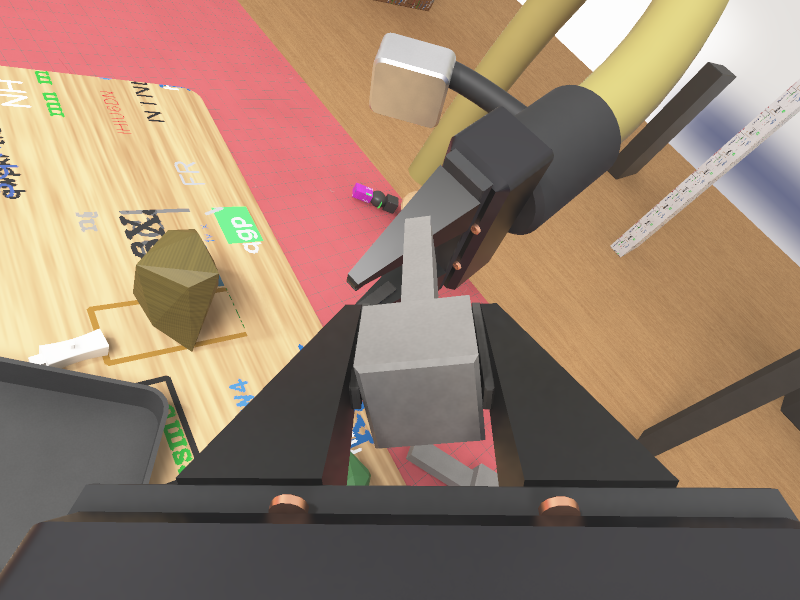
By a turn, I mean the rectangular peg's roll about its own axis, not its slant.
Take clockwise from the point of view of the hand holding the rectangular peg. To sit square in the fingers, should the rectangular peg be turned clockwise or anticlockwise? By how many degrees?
7° clockwise
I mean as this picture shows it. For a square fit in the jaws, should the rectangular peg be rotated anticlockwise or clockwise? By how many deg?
7° clockwise
